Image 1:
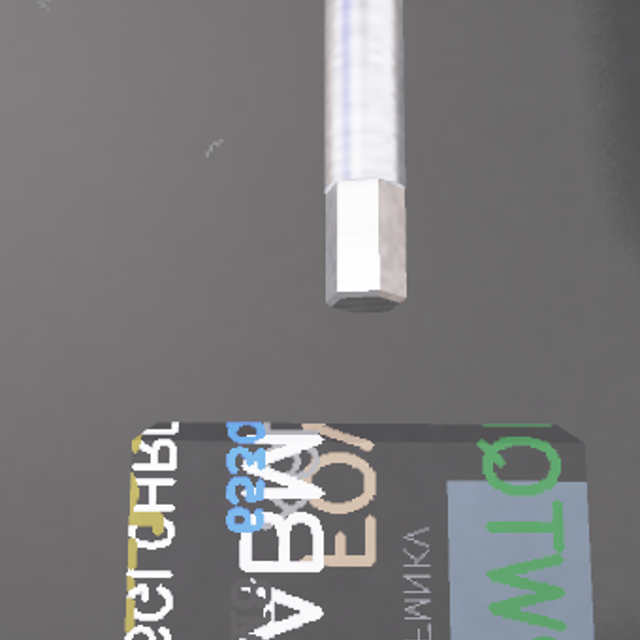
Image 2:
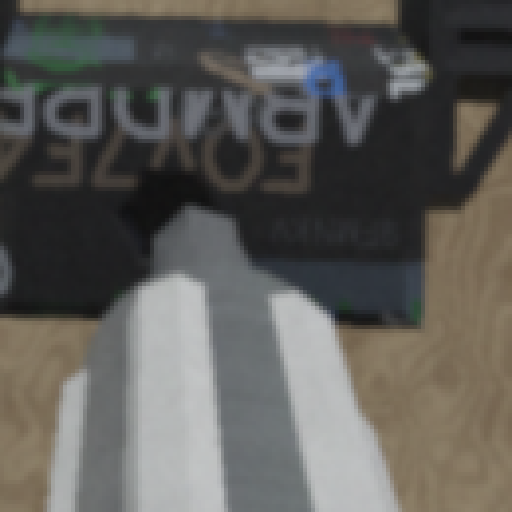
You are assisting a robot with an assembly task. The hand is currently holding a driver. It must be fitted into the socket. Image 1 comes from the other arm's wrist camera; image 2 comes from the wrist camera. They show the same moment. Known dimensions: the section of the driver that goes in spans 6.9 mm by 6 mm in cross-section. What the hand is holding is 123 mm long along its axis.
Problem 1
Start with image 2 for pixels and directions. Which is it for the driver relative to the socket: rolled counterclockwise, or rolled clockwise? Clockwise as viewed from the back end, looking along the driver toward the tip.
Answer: Clockwise
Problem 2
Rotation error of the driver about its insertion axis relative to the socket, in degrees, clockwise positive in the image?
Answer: +14
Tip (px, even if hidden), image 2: x=198, y=252
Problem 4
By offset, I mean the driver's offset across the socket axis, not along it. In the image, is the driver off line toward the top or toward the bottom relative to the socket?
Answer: Toward the bottom
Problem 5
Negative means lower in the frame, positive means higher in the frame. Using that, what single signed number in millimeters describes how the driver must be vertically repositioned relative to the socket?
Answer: +1 mm
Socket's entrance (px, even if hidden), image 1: x=393, y=445
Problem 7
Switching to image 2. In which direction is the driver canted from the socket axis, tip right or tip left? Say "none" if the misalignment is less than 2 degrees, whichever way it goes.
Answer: none
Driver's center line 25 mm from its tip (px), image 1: x=363, y=30
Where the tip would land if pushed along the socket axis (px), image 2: x=196, y=225
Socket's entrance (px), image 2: x=168, y=216
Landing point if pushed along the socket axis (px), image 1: x=366, y=446
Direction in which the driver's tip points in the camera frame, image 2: [-0.02, -0.01, 1.00]
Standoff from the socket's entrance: 12 mm
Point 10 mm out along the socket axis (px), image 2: x=169, y=238
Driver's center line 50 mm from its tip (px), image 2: x=213, y=404
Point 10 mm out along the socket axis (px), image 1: x=392, y=325
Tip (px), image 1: x=365, y=304
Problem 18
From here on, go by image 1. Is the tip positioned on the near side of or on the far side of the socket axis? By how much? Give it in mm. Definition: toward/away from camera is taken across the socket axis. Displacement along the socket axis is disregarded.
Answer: Far side, 1 mm
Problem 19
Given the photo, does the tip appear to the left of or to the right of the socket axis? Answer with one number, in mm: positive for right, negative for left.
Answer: -2
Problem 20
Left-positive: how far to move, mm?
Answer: -2 mm
